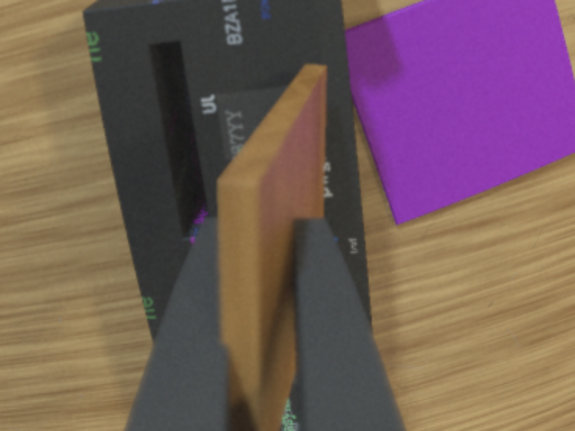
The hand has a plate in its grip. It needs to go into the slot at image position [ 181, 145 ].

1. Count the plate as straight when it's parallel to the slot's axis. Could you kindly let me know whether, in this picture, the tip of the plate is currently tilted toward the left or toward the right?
The tip is tilted toward the right.
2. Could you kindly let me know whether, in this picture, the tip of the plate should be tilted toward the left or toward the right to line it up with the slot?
The tip should be tilted toward the left.
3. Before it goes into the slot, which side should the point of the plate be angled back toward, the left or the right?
It should be angled back toward the left.
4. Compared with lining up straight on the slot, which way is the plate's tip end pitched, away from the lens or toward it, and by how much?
Away from the lens, 4°
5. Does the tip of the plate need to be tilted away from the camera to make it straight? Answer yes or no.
no
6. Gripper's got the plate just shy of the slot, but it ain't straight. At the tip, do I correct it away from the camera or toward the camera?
Toward
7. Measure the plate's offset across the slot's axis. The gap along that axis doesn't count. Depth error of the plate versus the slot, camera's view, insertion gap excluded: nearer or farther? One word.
farther
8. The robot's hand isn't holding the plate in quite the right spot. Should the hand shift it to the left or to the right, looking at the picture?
It should shift it to the left.
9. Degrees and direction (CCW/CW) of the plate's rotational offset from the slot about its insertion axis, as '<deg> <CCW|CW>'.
7 CW
